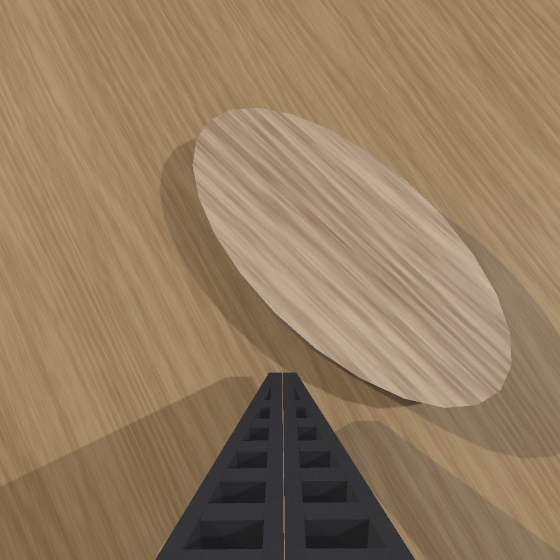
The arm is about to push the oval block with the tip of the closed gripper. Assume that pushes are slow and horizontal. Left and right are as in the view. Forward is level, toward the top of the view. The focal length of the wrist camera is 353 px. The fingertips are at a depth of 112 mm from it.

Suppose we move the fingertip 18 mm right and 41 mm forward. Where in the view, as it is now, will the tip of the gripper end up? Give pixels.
[335, 263]

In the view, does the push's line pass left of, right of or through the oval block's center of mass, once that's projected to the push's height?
Through it

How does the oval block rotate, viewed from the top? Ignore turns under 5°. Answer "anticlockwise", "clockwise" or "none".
none

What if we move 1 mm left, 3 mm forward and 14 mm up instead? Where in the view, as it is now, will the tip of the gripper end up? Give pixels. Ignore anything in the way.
[278, 381]

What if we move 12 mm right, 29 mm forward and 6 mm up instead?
[319, 294]

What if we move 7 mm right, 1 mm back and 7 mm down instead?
[303, 391]

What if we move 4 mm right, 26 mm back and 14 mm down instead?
[295, 463]

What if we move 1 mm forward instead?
[282, 384]
